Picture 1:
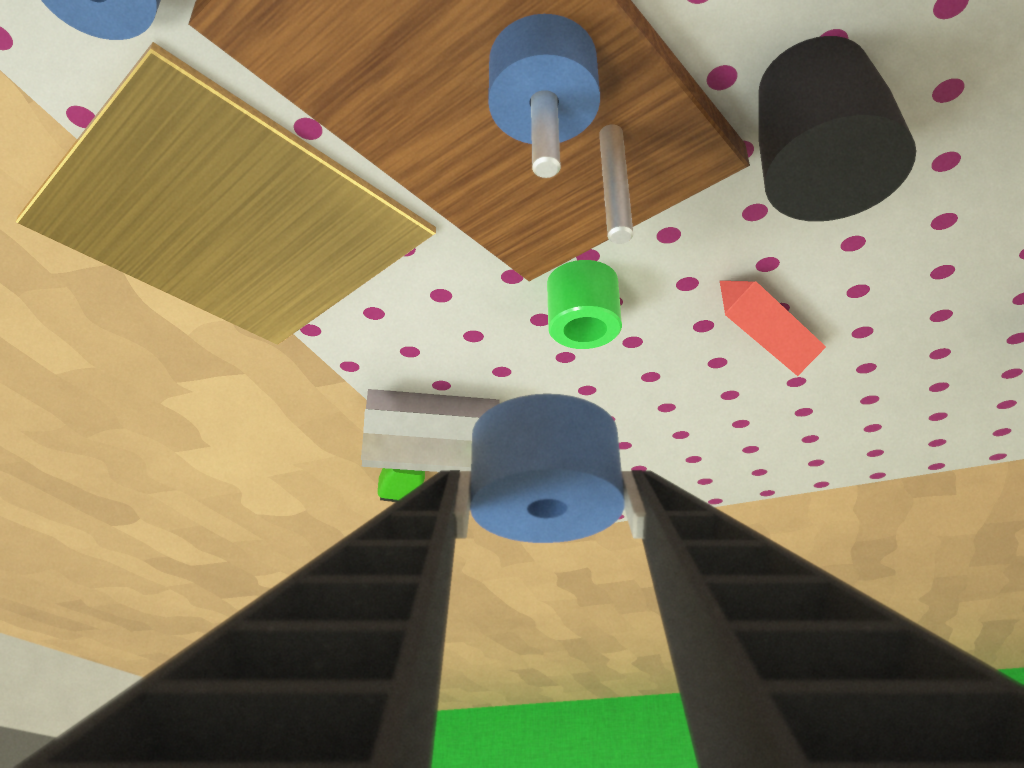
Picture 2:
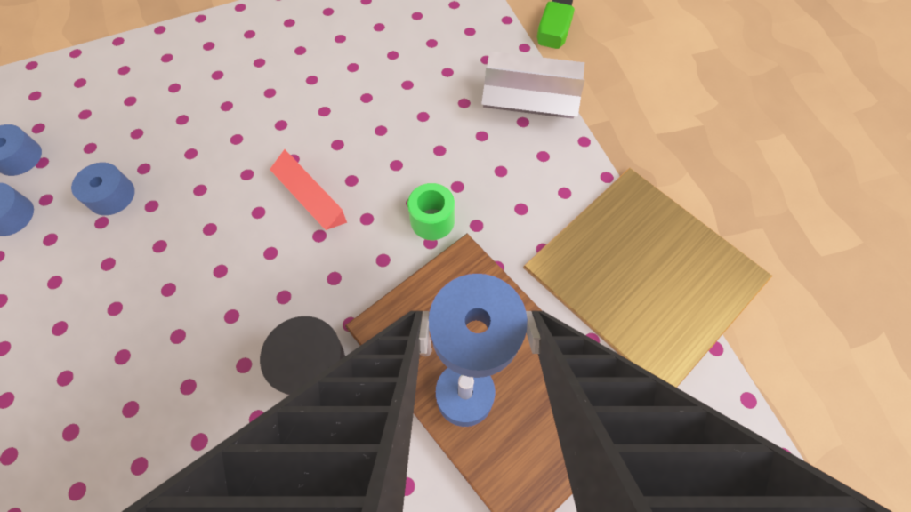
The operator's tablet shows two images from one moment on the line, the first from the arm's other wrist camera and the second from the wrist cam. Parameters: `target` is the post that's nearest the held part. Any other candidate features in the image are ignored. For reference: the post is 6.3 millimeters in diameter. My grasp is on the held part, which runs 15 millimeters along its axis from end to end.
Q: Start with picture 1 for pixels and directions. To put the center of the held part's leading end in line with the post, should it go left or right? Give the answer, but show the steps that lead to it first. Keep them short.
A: Leading end at (544, 435), post at (546, 169)
Gap along the axis ≈ 67.3 mm
Pushed straight on, it lands at (537, 170)
Its miss has a component of 8.9 px left
Scale that way ≈ 4.46 px/mm
Offset = 8.9 / 4.46 = 2.0 mm
Final answer: Right

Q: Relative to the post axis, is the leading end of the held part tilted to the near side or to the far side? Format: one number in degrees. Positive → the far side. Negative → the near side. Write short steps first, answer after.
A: Leading end at (544, 435)
10 mm back along its center line: (546, 482)
If it were straight, that would be at (545, 485)
The difference has a component of 2.1 px to the near side
At about 2.4 px/mm, that's 2.1 / 2.4 = 0.9 mm
Its tail end leans asin(0.9 / 10) = 5° that way, so its leading end points to the far side
Final answer: 5

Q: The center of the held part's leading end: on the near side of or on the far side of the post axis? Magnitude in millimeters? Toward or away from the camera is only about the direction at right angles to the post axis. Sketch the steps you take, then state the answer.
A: Leading end at (544, 435), post at (546, 169)
Gap along the axis ≈ 67.3 mm
Pushed straight on, it lands at (537, 170)
Its miss has a component of 0.5 px to the far side
Scale that way ≈ 3.29 px/mm
Offset = 0.5 / 3.29 = 0.2 mm
Final answer: Far side, 0.2 mm
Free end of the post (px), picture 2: (466, 380)
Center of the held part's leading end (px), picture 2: (476, 332)
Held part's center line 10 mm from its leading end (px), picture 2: (477, 324)
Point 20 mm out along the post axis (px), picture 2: (466, 369)
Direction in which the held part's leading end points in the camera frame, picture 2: [0.01, 0.34, 0.94]
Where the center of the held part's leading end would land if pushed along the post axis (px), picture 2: (470, 380)

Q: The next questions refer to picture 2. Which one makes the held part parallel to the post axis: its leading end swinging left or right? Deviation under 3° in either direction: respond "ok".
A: ok
